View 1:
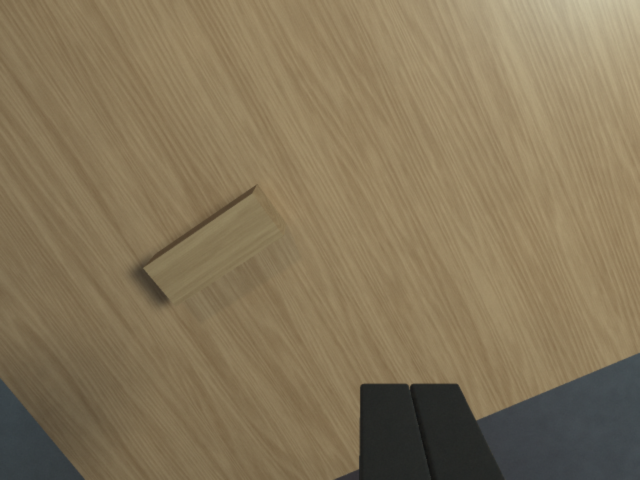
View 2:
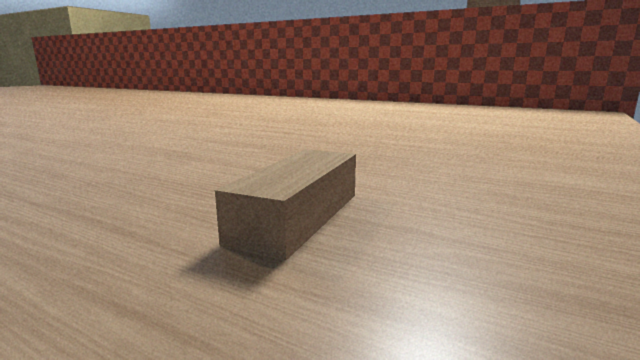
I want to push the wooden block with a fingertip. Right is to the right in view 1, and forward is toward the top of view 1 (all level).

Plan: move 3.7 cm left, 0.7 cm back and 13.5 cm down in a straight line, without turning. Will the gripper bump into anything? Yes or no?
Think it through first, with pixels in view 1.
Path of the gripper's tip: (407, 428) to (279, 237)
Height above the table: 19.4 cm to 5.9 cm
Nothing is in the way.
Answer: No
